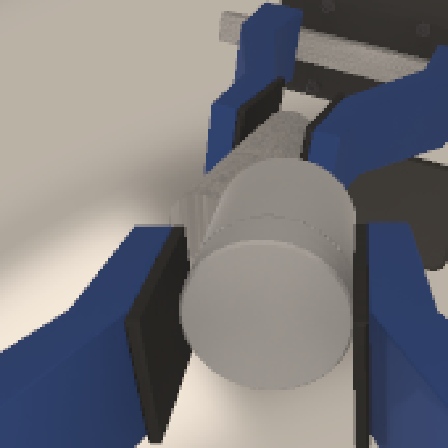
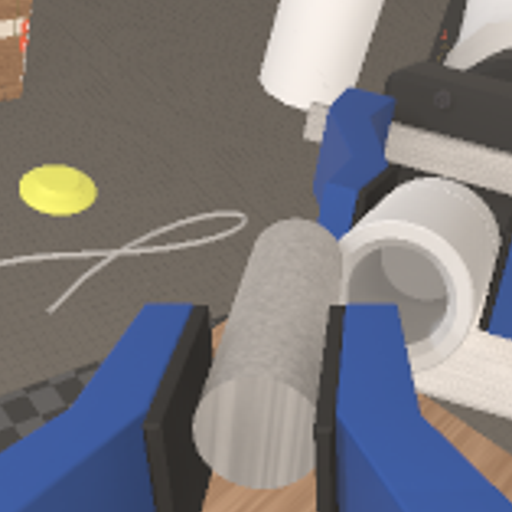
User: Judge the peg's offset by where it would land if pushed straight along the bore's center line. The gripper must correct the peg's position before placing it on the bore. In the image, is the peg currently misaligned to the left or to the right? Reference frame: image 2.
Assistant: To the left

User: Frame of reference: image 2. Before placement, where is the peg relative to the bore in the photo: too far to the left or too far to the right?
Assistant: It's too far to the left.

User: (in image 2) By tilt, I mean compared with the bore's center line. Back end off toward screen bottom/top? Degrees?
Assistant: Toward screen bottom, 5°

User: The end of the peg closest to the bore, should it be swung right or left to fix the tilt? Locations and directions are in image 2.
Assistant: It should be swung right.

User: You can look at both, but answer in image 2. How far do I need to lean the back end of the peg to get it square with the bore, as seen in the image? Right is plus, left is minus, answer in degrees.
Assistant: -14°

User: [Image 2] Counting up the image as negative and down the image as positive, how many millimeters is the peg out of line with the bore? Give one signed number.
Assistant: -6 mm

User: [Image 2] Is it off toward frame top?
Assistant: Yes

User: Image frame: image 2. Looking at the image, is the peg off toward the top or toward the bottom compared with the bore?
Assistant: It's off toward the top of the image.
